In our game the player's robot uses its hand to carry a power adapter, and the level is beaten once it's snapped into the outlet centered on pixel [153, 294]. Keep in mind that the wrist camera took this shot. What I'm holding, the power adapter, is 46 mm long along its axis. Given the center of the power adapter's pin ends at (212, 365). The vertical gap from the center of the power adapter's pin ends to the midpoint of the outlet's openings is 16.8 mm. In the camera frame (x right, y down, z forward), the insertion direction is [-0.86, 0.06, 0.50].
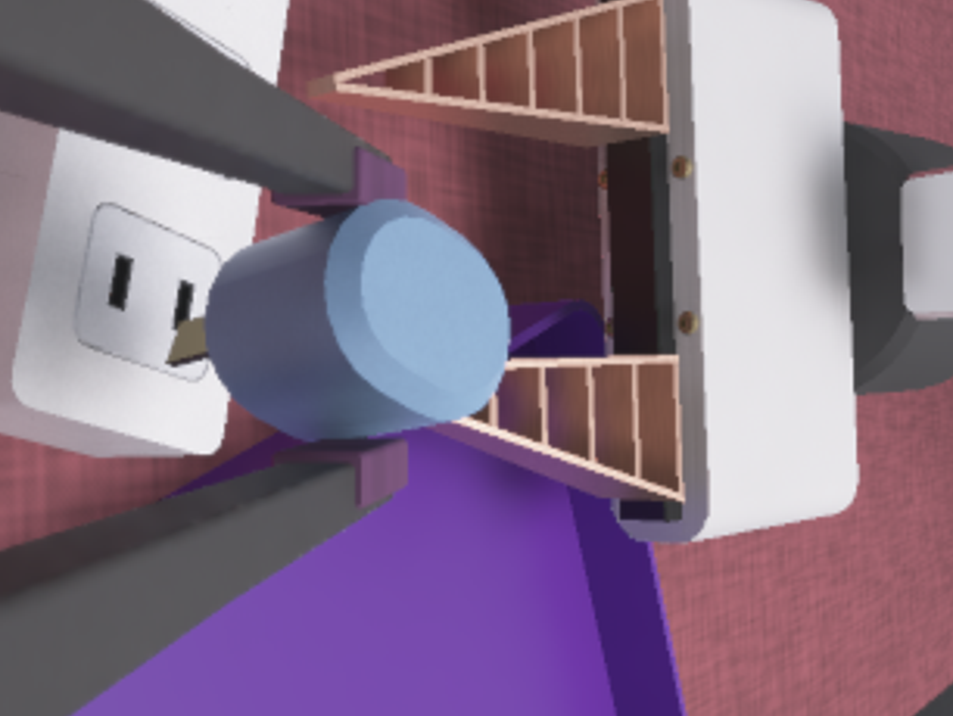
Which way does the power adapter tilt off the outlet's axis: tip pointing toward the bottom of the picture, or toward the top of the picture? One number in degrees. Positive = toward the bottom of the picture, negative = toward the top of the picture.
7
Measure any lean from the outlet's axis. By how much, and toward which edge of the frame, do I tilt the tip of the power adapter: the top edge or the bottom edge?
7° toward the top edge
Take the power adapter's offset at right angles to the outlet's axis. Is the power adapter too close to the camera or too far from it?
Too close
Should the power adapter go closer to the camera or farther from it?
Farther
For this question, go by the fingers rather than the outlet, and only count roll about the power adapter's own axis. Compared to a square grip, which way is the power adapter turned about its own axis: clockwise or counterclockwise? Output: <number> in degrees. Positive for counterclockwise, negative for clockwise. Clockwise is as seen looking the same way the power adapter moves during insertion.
-27
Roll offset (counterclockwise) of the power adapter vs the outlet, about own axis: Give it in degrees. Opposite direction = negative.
-13
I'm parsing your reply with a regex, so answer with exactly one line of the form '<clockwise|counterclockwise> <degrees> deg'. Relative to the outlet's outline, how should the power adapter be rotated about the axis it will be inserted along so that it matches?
counterclockwise 13 deg
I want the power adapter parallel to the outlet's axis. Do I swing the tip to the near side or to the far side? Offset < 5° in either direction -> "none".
near side
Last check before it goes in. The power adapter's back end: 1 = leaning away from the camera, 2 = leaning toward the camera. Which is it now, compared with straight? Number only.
2
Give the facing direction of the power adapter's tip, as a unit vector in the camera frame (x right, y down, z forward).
[-0.74, 0.17, 0.65]
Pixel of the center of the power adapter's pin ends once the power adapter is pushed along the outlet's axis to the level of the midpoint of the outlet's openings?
(127, 371)
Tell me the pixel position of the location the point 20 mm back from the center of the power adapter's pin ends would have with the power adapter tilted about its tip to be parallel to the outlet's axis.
(324, 358)
